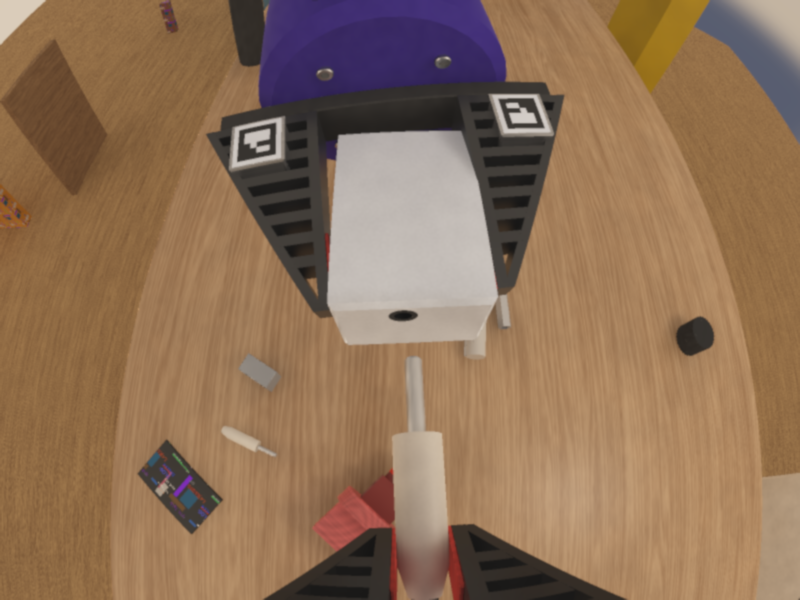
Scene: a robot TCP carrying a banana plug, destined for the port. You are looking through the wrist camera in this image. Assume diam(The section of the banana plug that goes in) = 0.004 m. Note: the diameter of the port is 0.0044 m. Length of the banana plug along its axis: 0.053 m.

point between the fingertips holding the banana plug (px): (421, 544)
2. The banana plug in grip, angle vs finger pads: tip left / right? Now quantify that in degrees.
1° left
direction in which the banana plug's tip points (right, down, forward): [-0.04, -0.87, 0.49]
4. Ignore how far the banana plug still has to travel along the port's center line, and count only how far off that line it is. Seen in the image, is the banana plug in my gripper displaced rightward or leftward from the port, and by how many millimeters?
Rightward, 2 mm
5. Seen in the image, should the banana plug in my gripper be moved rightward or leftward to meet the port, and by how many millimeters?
Leftward, 2 mm
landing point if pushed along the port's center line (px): (410, 315)
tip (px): (412, 358)
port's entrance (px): (403, 315)
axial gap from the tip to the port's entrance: 11 mm
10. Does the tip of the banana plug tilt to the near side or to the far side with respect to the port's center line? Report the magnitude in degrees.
5° to the far side
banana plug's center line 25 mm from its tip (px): (418, 468)
